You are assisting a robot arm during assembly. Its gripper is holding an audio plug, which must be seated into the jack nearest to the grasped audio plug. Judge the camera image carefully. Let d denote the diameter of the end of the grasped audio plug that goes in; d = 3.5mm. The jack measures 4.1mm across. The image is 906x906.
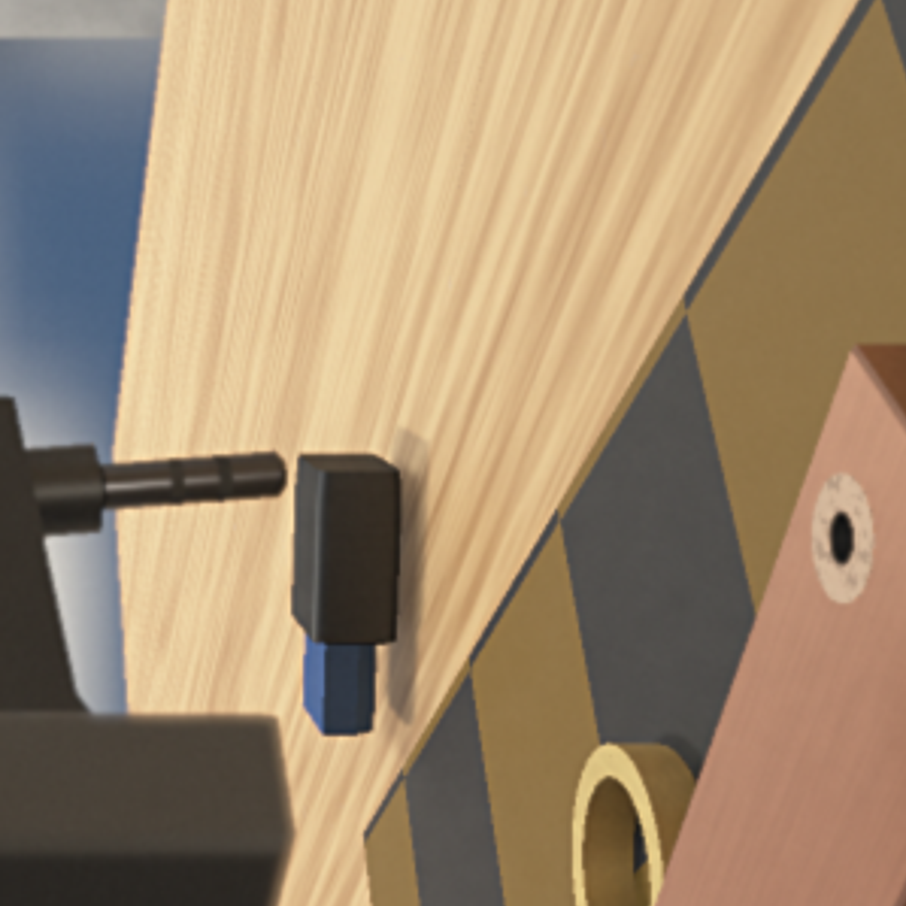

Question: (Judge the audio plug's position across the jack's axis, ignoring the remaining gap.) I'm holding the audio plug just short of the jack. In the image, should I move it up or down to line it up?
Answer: down
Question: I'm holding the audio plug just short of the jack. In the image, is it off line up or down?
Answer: up
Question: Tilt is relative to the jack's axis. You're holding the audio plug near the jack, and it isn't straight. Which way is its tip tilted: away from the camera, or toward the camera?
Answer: away
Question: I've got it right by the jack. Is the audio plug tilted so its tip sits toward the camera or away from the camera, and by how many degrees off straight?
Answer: Tip away from the camera, 4°
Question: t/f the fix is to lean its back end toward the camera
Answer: false
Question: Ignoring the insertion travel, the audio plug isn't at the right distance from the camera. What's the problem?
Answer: It's too close to the camera.
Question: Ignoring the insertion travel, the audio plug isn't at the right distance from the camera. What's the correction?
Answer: Move it farther from the camera.
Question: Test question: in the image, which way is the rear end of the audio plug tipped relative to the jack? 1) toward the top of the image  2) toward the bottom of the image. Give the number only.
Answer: 2
